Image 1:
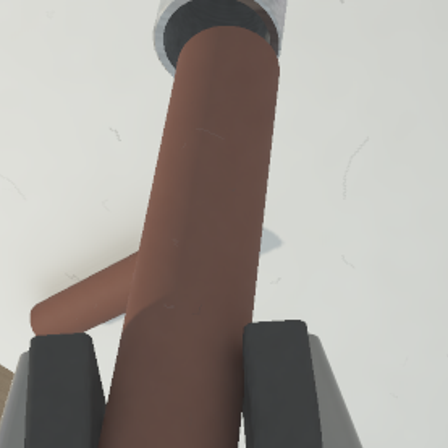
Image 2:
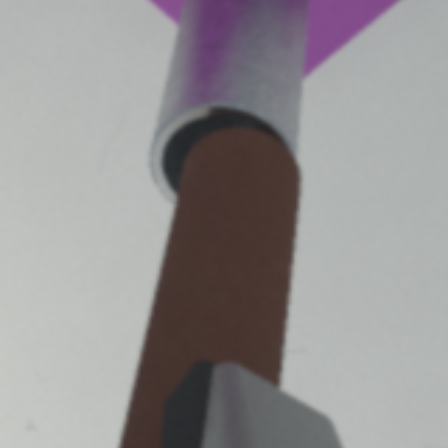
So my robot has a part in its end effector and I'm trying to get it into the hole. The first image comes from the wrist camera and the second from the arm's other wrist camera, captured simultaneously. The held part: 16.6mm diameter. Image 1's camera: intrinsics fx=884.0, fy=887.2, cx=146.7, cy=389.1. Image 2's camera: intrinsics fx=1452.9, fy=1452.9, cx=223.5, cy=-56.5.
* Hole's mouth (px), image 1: x=216, y=44
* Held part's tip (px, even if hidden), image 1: x=228, y=66
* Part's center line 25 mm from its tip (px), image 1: x=211, y=176
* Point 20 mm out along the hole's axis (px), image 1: x=200, y=131
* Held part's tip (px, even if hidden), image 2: x=243, y=173
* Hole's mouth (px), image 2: x=222, y=166
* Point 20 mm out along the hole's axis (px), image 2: x=208, y=257
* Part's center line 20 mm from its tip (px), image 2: x=227, y=263
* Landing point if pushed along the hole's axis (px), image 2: x=244, y=163
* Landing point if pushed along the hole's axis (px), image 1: x=230, y=56
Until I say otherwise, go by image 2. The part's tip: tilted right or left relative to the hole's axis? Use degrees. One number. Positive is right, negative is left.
1
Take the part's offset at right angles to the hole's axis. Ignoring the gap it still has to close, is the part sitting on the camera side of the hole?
Yes
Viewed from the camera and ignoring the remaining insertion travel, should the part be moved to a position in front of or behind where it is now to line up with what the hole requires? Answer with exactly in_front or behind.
behind
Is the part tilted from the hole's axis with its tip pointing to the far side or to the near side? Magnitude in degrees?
1° to the far side
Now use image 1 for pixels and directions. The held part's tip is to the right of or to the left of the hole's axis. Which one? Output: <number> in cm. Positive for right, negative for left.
0.26
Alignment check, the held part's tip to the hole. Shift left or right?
Left
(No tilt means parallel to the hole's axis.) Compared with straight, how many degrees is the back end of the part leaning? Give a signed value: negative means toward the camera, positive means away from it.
-2°
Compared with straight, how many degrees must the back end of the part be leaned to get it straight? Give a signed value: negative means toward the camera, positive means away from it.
+2°
